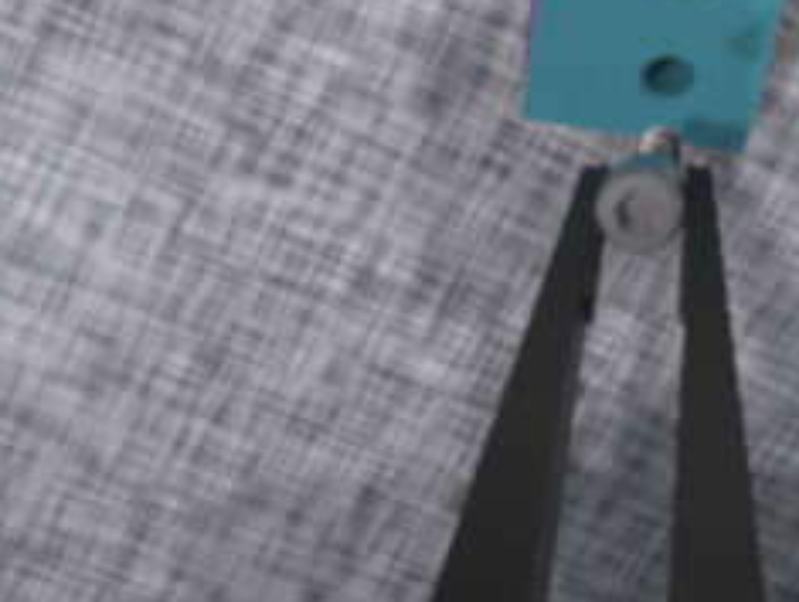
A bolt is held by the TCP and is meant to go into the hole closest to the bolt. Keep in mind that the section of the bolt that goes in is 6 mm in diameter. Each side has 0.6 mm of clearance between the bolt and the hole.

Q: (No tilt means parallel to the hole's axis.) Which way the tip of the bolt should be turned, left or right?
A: It should be turned to the left.

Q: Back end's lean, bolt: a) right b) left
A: b

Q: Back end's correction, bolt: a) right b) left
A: a

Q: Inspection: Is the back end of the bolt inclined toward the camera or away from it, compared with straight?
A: The back end is inclined 26° toward the camera.

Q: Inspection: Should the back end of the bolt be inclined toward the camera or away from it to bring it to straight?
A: The back end should be inclined 26° away from the camera.
